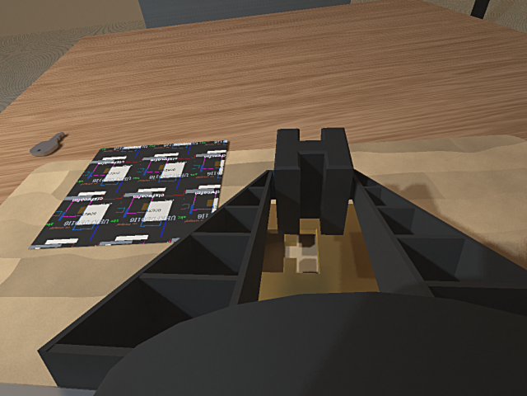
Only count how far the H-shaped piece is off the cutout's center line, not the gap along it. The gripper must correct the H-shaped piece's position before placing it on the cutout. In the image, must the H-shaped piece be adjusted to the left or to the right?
To the left
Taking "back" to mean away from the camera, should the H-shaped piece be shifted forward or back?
back
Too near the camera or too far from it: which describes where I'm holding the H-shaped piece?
Too near the camera.
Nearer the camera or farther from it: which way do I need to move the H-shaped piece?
Farther from it.
